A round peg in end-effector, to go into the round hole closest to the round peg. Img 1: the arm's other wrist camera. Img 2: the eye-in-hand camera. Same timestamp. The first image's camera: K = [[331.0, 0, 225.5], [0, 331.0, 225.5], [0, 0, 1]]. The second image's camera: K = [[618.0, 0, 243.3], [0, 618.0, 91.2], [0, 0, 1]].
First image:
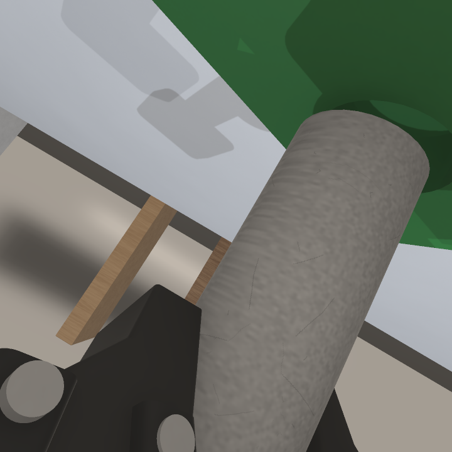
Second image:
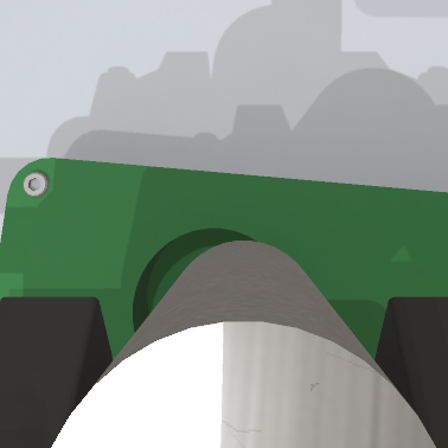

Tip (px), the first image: (356, 158)
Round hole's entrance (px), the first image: (381, 153)
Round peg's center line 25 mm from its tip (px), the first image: (304, 259)
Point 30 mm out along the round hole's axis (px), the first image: (324, 269)
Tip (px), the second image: (243, 318)
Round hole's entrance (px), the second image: (213, 310)
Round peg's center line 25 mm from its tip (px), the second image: (243, 353)
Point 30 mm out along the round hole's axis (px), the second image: (203, 349)
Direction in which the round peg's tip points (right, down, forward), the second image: [0.00, 0.16, 0.99]
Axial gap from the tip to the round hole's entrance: 6.2 mm
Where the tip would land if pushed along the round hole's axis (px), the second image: (243, 312)
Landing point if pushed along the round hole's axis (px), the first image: (368, 135)

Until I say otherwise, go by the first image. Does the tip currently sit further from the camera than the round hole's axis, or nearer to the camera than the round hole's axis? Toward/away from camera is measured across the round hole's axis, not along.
Nearer

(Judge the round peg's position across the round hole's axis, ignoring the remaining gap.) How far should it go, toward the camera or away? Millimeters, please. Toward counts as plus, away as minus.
-4.1 mm

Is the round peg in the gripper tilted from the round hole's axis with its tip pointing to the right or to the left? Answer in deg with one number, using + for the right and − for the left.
0

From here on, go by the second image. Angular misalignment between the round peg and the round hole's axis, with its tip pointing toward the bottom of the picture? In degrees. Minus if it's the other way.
0
